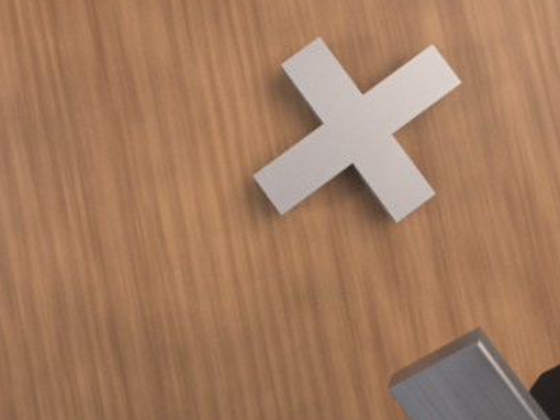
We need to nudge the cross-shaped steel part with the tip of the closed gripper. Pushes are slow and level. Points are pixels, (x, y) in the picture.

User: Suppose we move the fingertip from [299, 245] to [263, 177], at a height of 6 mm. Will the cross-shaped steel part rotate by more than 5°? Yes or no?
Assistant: Yes
